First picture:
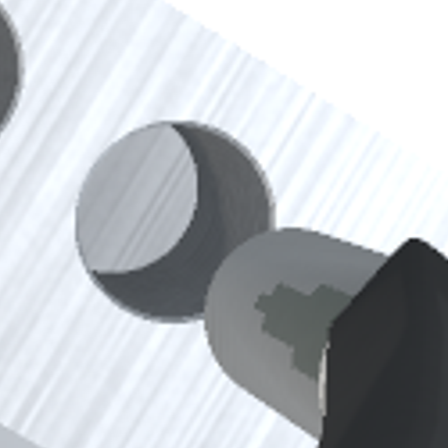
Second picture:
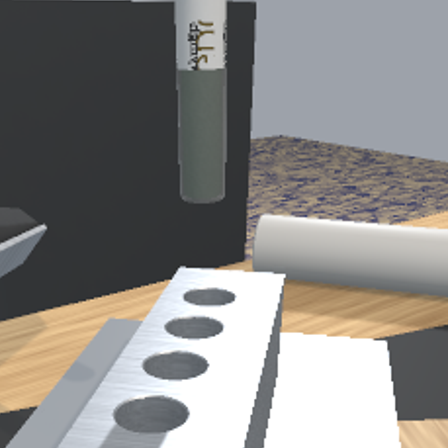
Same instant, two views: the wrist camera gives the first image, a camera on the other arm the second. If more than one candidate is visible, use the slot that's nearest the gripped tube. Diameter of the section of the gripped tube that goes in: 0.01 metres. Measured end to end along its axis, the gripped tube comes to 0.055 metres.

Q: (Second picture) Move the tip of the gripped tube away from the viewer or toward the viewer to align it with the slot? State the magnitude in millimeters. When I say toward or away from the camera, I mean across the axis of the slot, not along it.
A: Toward, 0.5 mm
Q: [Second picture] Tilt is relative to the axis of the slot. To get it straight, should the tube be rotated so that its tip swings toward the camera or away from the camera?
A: Toward the camera
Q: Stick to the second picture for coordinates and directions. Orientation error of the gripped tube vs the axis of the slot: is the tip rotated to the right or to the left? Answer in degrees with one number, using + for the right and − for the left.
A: 2
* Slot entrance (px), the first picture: (176, 222)
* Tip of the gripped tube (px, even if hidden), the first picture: (286, 313)
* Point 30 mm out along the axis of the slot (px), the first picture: (285, 281)
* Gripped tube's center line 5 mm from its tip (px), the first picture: (308, 324)
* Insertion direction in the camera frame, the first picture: [-0.15, -0.06, 0.99]
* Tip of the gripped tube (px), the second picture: (202, 198)
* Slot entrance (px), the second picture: (194, 326)
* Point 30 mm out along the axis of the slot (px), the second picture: (195, 202)
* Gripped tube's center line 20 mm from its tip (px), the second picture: (201, 102)
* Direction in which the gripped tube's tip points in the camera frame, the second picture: [0.03, 0.88, 0.47]
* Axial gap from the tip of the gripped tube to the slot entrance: 31.0 mm
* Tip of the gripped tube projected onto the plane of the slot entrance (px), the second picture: (200, 326)
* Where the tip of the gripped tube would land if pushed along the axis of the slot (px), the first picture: (174, 245)
